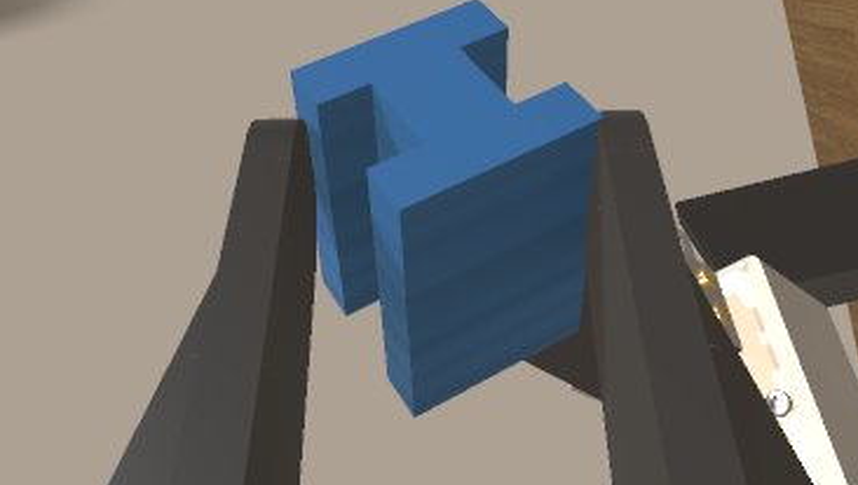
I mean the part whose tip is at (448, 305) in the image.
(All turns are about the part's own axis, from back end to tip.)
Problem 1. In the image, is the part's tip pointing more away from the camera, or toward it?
Away
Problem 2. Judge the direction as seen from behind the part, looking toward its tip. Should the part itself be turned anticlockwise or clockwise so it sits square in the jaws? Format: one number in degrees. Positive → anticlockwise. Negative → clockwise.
-30
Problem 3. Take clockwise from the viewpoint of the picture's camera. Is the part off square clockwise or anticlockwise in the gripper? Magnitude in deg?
30° anticlockwise
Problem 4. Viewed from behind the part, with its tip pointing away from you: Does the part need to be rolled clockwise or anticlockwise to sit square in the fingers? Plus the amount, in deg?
30° clockwise
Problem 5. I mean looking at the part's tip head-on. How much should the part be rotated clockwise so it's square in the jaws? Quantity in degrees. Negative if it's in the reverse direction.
-30
